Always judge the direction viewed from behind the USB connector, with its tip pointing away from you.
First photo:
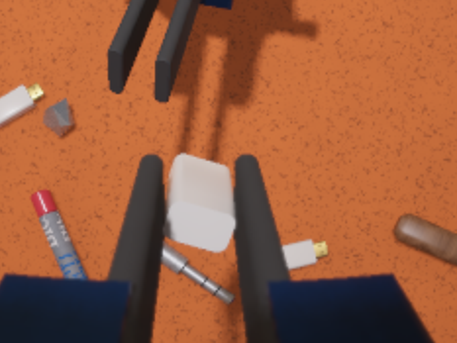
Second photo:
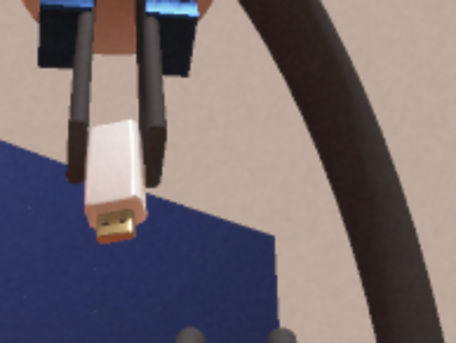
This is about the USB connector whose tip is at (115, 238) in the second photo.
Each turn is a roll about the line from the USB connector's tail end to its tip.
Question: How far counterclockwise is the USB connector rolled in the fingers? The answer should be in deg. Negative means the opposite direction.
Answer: -17.7

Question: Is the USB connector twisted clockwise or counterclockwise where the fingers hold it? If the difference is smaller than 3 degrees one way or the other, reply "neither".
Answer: clockwise
